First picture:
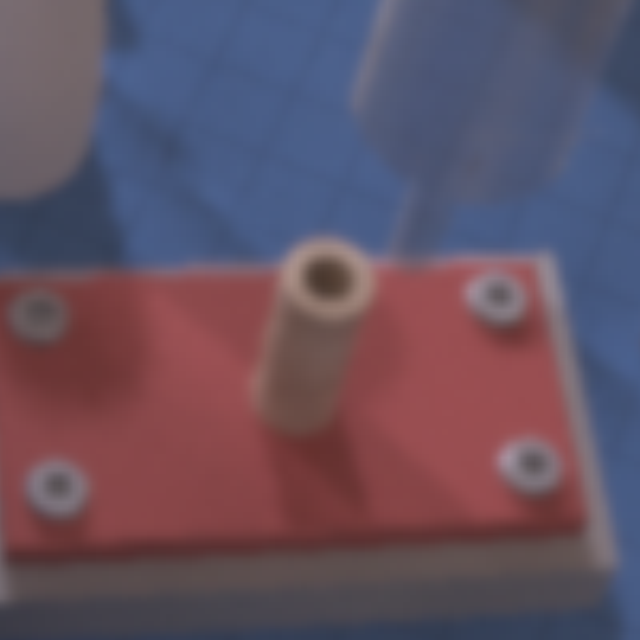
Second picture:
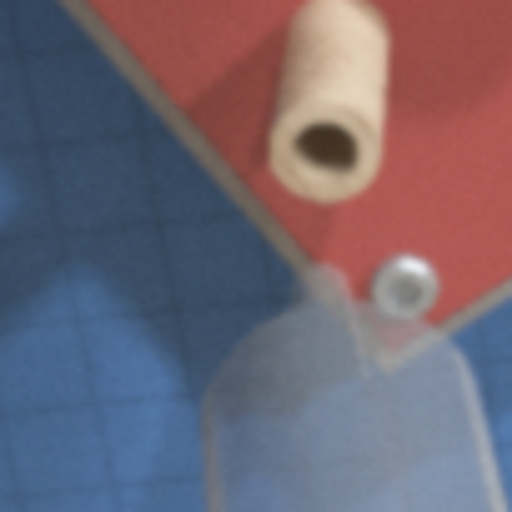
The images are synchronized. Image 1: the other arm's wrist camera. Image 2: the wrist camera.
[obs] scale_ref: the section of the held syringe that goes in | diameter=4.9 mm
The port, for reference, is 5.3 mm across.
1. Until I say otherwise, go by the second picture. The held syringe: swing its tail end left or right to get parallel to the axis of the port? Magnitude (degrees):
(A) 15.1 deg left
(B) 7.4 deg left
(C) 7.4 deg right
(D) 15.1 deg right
B
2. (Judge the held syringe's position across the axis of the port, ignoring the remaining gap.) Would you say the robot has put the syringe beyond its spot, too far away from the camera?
Yes
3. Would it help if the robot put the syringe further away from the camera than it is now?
No
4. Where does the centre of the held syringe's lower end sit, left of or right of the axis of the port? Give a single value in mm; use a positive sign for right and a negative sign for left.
0.7
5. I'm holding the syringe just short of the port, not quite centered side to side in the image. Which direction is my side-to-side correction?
Leftward.
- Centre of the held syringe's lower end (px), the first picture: [410, 258]
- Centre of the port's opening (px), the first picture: [328, 278]
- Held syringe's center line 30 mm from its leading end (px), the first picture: [496, 25]
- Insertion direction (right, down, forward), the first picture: [-0.06, 0.56, 0.83]
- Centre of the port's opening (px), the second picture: [325, 152]
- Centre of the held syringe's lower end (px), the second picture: [319, 286]
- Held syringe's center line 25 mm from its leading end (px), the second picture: [349, 476]
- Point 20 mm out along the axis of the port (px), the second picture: [310, 281]
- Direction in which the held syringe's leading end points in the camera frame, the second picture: [-0.12, -0.37, 0.92]
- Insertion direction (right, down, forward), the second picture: [0.01, -0.37, 0.93]
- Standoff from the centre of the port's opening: 9.1 mm
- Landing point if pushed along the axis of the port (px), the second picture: [326, 229]
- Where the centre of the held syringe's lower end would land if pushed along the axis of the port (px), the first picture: [392, 312]
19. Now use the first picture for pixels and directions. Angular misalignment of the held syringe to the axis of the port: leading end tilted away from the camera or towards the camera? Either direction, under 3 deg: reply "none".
Towards
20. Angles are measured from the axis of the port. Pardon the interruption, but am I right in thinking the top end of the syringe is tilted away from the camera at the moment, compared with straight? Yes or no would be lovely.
Yes
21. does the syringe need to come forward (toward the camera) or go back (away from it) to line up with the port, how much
back, 1.6 mm
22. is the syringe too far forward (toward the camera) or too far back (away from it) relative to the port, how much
too far forward, 1.6 mm
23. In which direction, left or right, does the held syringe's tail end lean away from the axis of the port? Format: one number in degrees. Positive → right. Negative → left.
1.7
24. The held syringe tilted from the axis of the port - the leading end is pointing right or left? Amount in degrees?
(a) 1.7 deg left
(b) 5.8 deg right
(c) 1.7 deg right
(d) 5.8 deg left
a
